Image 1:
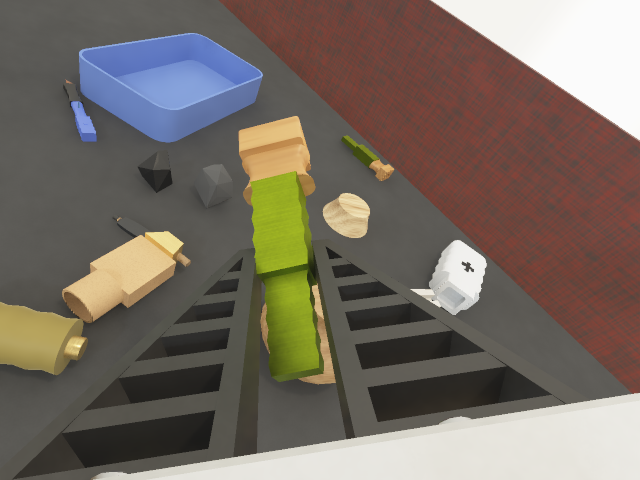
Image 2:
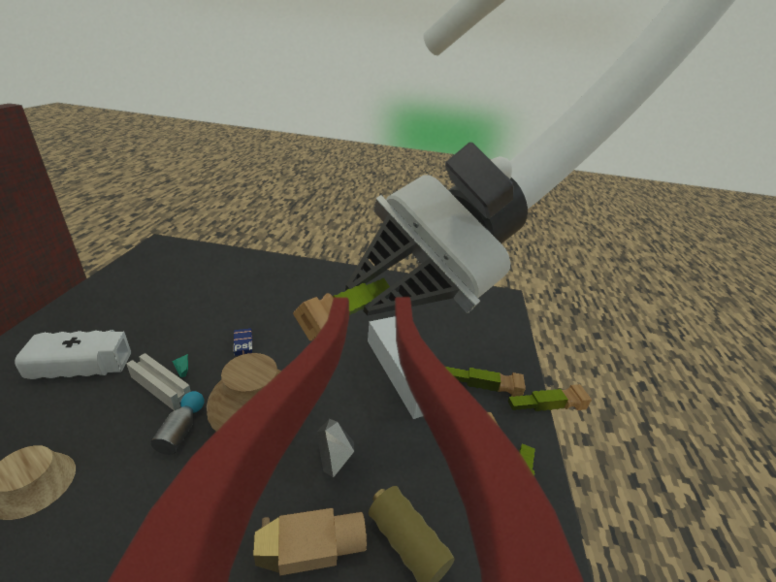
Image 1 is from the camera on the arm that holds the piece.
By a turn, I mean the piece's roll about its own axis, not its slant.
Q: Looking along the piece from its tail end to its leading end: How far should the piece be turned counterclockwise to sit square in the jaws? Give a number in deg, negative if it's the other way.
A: -10
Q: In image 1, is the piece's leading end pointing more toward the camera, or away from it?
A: away
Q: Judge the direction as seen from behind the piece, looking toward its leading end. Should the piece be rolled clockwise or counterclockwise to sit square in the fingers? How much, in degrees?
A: clockwise, 10°
